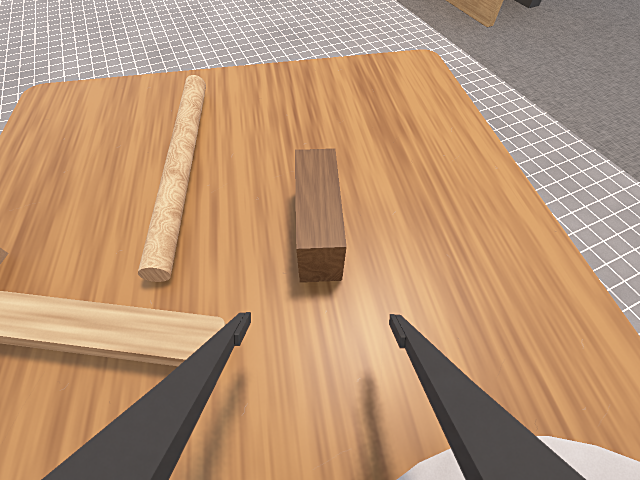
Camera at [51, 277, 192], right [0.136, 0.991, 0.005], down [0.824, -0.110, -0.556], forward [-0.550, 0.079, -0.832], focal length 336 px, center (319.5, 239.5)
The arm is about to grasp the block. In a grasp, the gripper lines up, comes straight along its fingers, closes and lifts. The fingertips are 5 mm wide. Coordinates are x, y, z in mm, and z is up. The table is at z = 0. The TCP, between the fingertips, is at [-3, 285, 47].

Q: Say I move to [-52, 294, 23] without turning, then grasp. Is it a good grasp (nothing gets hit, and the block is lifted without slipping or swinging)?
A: Yes
